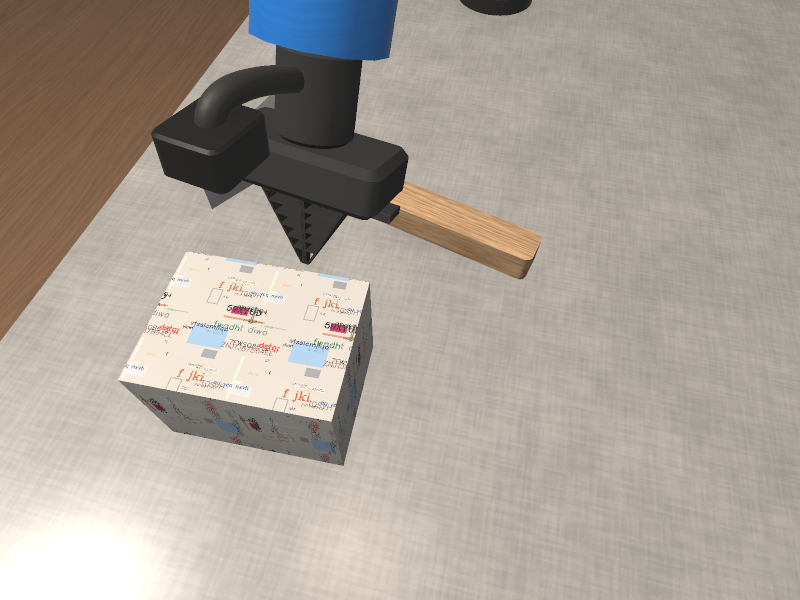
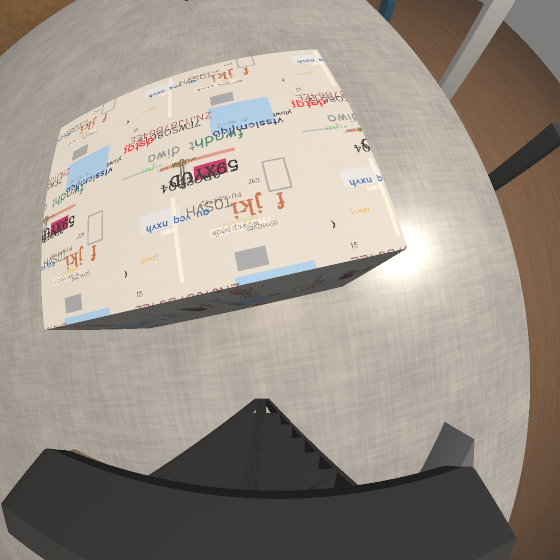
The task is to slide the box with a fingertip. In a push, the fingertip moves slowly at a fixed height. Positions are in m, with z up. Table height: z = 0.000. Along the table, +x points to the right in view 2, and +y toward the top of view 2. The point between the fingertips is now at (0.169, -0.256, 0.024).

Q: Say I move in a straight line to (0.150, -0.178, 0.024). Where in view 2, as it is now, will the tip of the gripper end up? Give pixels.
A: (221, 228)

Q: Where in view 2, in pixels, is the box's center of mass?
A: (208, 206)

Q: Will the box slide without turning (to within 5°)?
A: Yes.
